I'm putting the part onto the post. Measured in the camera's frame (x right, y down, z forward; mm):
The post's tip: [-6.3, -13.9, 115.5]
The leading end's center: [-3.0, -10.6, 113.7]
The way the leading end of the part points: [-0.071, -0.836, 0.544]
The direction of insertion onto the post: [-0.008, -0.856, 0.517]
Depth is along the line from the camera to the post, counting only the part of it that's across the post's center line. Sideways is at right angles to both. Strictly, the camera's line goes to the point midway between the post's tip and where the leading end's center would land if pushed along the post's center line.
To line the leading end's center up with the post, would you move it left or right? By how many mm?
left, 3 mm

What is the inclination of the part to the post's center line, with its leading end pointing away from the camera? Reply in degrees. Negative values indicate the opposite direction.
2

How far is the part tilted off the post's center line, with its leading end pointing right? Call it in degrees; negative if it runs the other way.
-4
